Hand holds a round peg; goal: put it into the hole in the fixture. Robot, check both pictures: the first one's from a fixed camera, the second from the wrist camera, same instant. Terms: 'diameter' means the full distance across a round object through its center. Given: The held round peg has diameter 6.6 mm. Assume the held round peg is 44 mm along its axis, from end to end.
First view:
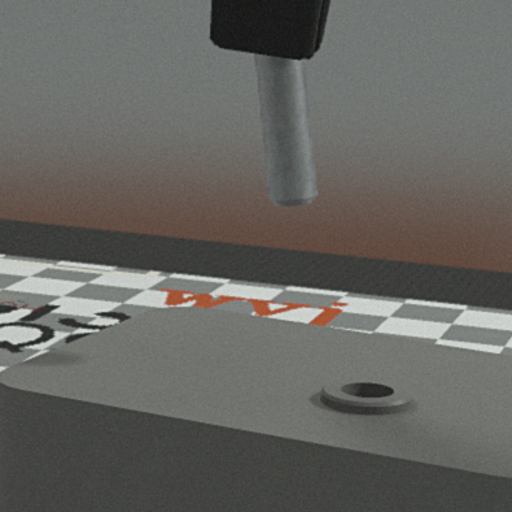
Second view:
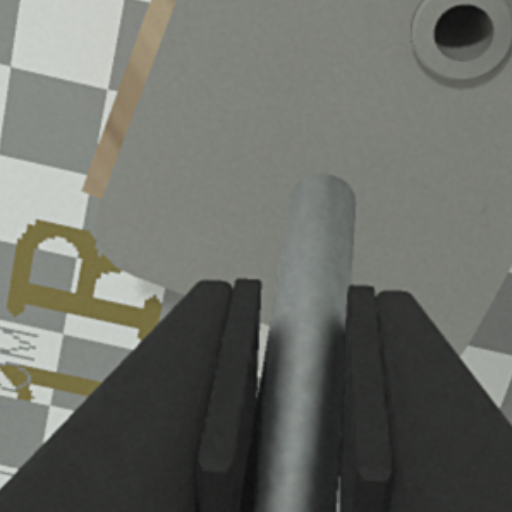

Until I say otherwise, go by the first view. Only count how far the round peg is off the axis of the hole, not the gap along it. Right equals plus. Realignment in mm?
11 mm

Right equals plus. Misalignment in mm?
-11 mm

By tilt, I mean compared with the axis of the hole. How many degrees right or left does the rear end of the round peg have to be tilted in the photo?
9° right.

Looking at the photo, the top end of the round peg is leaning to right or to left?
left

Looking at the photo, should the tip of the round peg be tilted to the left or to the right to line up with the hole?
To the left.

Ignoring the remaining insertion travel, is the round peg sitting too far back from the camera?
Yes.

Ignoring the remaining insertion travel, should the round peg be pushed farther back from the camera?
No.

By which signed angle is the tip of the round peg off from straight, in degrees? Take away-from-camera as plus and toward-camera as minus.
-3°
